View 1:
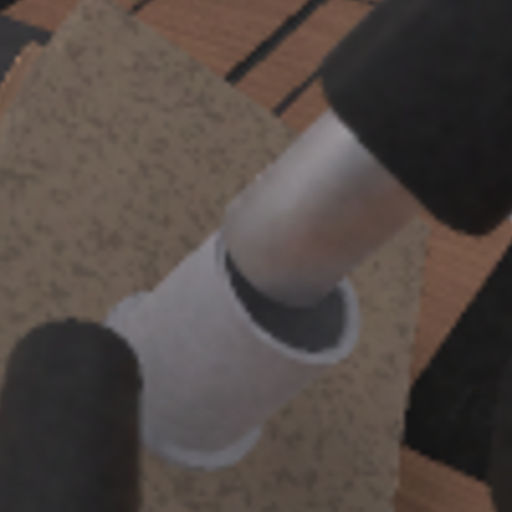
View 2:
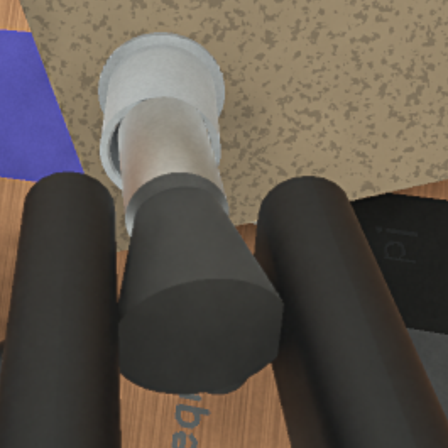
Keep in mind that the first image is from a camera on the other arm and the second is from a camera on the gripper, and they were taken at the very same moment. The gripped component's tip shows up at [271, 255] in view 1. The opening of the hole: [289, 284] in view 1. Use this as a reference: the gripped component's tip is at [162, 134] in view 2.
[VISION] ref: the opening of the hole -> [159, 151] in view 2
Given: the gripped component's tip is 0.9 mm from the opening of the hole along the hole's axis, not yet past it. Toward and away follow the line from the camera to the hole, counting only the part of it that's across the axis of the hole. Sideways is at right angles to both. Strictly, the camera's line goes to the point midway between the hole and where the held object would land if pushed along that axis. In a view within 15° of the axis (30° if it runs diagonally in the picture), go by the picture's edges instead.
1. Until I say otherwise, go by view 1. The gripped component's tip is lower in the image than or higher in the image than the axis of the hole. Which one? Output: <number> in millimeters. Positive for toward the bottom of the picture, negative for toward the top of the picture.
-4.1

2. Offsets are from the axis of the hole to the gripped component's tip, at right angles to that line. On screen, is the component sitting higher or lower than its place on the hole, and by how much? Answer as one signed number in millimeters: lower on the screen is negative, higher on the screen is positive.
+4.1 mm

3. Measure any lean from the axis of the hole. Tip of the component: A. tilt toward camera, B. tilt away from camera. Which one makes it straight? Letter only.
B

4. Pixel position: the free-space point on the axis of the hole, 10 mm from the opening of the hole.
[339, 240]

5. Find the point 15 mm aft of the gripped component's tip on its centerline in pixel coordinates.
[352, 181]

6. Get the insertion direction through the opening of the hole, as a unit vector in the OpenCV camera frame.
[-0.54, 0.59, 0.59]

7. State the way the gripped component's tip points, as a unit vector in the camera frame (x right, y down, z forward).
[-0.59, 0.63, 0.51]

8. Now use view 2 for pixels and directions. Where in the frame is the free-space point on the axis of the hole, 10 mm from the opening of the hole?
[159, 181]

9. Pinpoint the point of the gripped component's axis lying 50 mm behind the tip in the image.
[198, 329]

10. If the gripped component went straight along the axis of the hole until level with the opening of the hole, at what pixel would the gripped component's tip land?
[162, 131]

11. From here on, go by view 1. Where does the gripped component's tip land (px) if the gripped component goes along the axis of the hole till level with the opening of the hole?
[266, 259]
